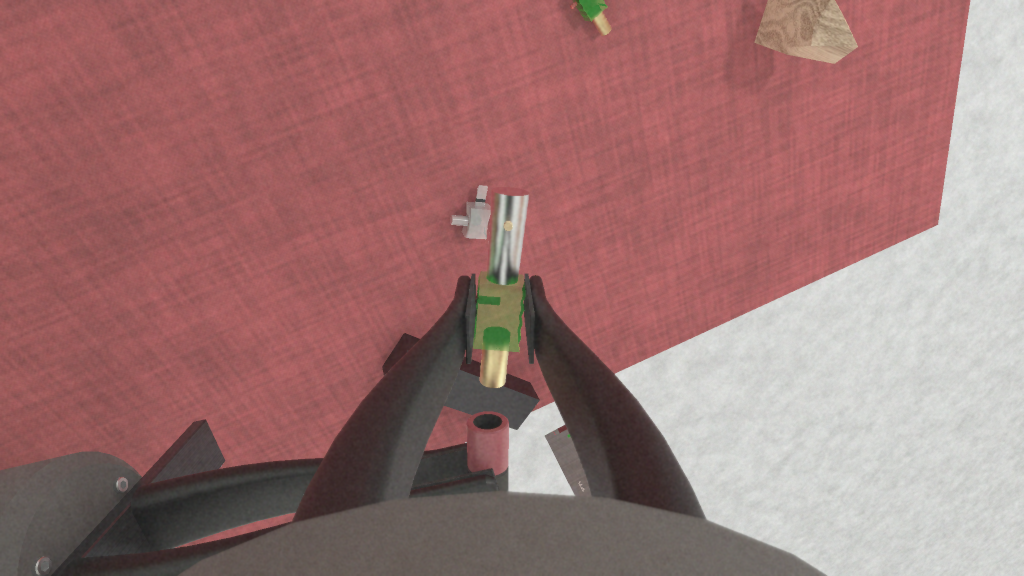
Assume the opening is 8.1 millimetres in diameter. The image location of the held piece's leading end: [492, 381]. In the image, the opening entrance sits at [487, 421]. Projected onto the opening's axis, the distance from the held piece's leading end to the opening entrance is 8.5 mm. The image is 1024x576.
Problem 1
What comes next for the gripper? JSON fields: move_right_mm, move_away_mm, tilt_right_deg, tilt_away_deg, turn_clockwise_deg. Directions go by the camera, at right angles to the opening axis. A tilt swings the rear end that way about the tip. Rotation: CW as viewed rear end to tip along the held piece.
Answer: {"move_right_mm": -1.4, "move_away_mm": -7.4, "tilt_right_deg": -5, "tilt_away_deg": 4, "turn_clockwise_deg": 0}
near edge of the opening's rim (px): [487, 429]
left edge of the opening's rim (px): [473, 421]
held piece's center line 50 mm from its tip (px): [508, 211]
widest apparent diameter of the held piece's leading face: 26 px
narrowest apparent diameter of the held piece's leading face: 13 px
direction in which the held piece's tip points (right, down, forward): [-0.10, 0.92, 0.37]
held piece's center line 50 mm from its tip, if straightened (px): [491, 208]
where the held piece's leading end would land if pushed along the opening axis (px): [492, 407]
